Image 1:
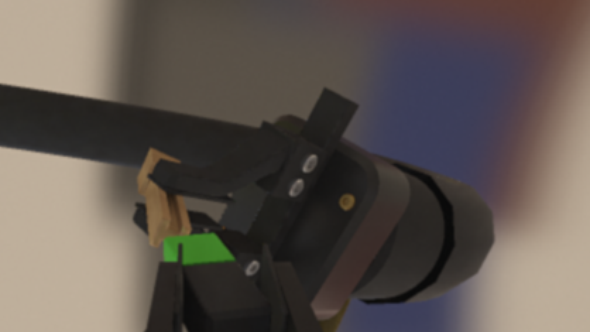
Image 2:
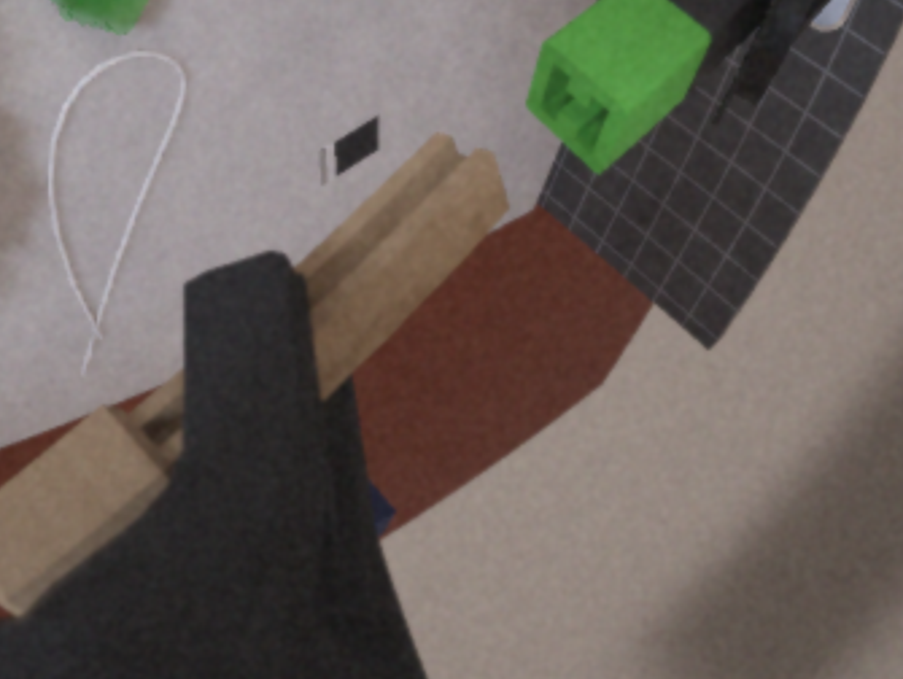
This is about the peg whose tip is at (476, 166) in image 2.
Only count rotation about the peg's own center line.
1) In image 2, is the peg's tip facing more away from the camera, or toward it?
Away
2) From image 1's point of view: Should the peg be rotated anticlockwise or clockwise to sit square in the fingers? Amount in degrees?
1° anticlockwise
